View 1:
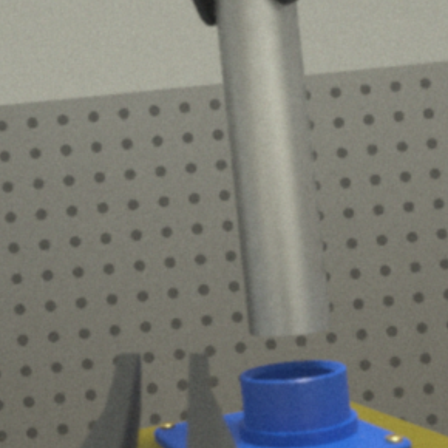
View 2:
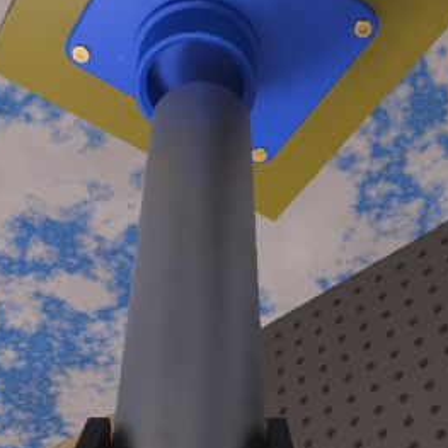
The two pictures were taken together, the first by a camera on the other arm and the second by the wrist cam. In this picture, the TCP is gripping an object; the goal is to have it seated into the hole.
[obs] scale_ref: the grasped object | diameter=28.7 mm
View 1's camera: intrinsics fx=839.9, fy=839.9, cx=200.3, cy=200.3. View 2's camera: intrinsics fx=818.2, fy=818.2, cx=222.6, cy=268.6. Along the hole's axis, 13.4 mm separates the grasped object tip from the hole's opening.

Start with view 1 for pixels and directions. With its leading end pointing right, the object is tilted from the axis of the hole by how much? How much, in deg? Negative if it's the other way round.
0
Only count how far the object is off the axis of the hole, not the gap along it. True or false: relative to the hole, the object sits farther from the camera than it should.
True
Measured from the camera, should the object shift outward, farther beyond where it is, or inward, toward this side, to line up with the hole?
Inward
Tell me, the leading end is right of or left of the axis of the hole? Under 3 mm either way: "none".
none
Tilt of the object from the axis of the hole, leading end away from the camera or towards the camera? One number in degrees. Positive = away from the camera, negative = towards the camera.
0
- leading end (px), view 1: [290, 329]
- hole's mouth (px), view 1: [292, 370]
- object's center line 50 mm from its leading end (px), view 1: [275, 186]
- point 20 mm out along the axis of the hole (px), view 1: [286, 312]
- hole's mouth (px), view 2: [195, 90]
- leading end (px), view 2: [201, 126]
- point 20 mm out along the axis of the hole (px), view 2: [193, 126]
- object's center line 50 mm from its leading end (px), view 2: [197, 236]
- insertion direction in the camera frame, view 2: [0.00, -0.66, 0.75]
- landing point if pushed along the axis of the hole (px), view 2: [202, 102]
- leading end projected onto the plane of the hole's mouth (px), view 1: [294, 367]
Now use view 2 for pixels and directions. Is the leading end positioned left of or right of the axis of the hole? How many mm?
right, 2 mm
